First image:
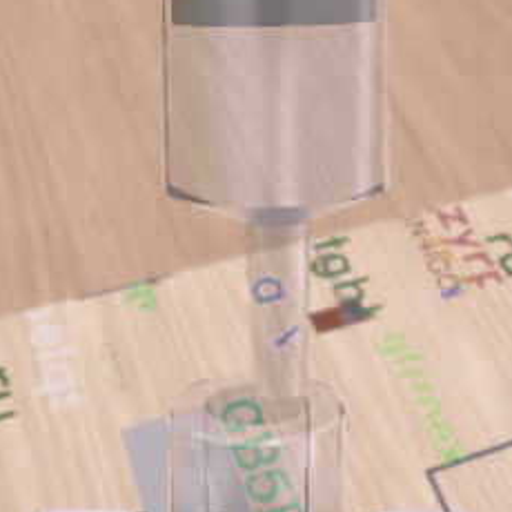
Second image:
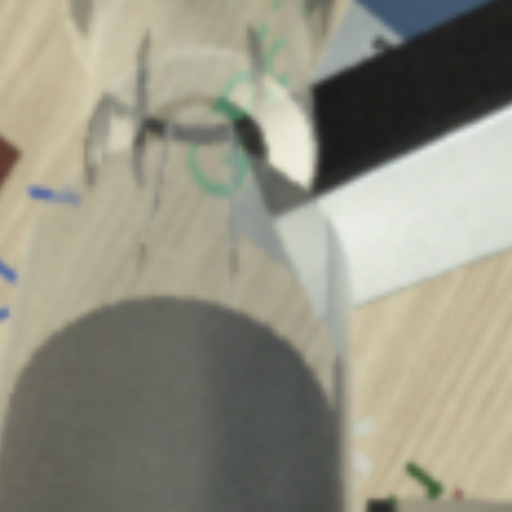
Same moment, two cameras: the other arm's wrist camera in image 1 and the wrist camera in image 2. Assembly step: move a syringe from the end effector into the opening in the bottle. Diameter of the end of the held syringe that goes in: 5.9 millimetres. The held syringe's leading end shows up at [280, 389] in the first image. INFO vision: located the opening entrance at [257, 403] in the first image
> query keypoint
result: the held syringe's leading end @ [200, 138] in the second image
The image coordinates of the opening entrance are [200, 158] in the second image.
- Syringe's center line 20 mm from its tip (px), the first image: [276, 165]
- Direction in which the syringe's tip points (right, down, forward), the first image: [0.02, 1.00, 0.03]
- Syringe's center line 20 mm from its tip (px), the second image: [183, 308]
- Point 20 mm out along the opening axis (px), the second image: [199, 316]
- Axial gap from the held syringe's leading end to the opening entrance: 2 mm
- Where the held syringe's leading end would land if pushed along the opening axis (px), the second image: [200, 126]
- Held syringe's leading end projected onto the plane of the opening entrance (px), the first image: [280, 407]
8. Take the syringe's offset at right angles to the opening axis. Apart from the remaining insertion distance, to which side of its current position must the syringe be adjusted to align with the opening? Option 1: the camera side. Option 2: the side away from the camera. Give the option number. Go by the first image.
2
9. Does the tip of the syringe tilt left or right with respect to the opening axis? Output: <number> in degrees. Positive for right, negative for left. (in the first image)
+1
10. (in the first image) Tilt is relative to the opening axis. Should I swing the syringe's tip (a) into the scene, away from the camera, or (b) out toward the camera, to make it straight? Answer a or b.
a
